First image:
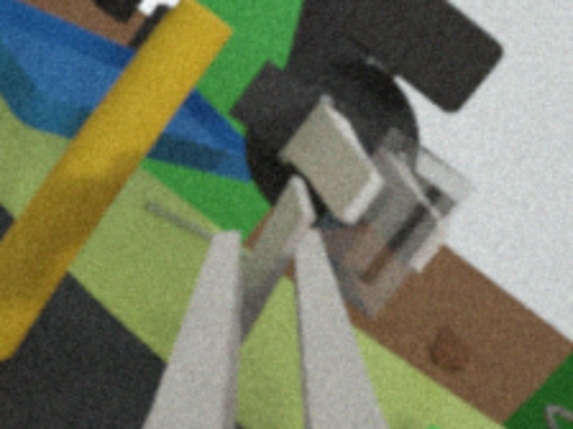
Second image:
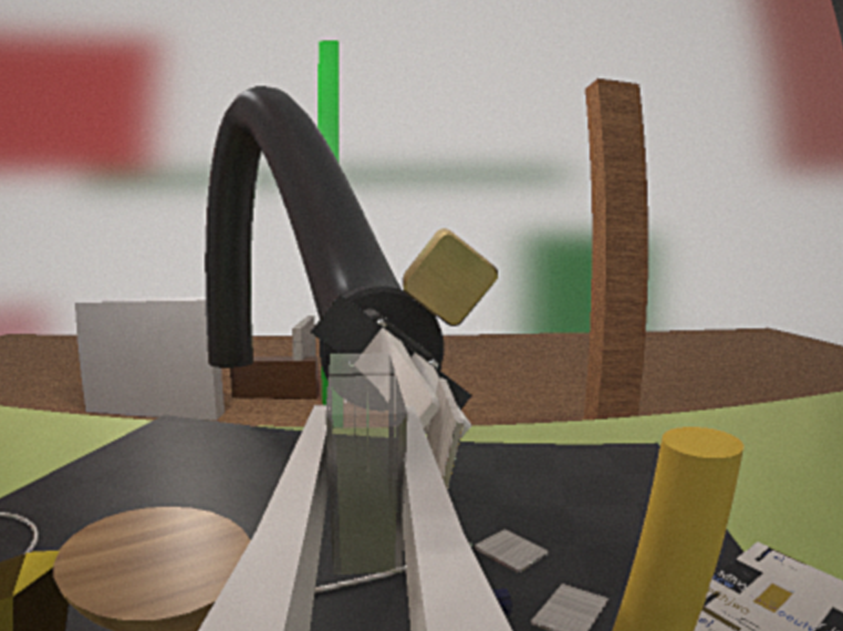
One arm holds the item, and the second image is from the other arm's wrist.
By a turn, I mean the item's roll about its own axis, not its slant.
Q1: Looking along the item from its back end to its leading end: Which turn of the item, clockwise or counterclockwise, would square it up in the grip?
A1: counterclockwise
